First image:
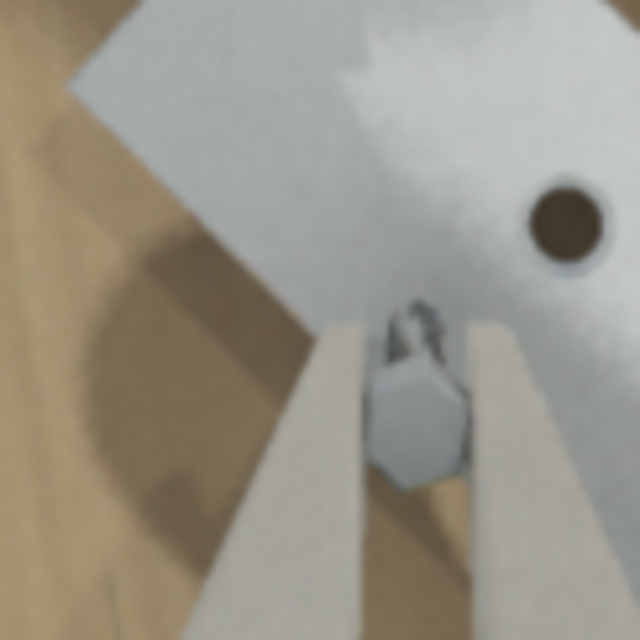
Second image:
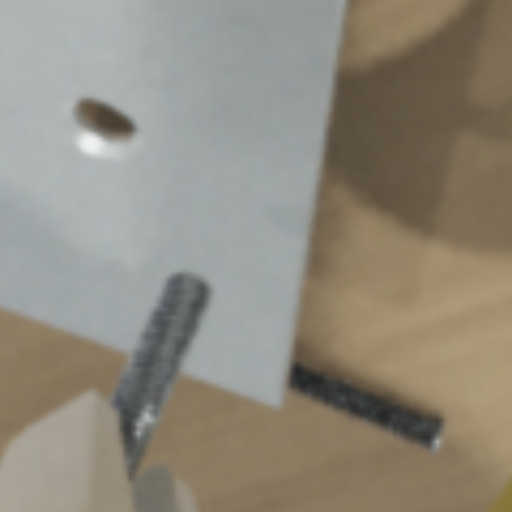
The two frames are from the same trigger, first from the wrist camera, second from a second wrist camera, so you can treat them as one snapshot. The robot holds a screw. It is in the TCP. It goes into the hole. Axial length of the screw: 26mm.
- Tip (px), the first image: [416, 329]
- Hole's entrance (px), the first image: [566, 226]
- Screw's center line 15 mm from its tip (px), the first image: [416, 385]
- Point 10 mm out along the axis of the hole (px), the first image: [567, 242]
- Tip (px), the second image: [190, 286]
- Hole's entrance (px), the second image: [100, 129]
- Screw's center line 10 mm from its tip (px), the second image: [145, 385]
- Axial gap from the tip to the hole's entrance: 8.8 mm
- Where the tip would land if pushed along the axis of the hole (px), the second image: [229, 200]
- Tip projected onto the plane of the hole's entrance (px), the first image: [423, 310]
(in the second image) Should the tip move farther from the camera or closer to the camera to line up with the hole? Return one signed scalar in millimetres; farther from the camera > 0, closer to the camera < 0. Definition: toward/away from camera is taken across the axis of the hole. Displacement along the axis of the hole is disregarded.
-1.0
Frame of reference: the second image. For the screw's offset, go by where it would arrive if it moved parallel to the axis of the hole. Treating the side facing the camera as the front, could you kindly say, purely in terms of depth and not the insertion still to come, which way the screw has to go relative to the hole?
Toward the front
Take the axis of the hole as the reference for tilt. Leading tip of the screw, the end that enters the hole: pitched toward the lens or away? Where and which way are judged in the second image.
Away
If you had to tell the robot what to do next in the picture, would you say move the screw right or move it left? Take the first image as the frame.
I'd say move it right.
